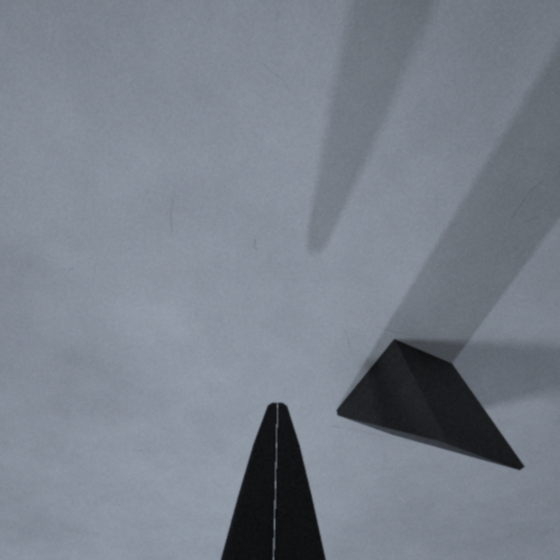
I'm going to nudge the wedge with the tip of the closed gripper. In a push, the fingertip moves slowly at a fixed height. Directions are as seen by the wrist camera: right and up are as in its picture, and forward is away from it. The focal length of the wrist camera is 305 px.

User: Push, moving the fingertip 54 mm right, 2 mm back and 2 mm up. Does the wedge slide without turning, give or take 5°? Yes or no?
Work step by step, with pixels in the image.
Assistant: The push goes from (277, 406) to (433, 402).
In the image, it goes mostly right.
The center of mass is at (413, 406). Projected to the push's height, it's at (421, 424).
The push's line passes above the center of mass.
Pushing right, above the center of mass, turns it clockwise.
Answer: No

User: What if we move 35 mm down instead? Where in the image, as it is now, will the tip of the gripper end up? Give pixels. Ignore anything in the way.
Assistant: (277, 504)

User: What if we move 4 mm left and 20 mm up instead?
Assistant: (266, 350)

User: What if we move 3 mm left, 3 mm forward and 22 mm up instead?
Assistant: (268, 343)
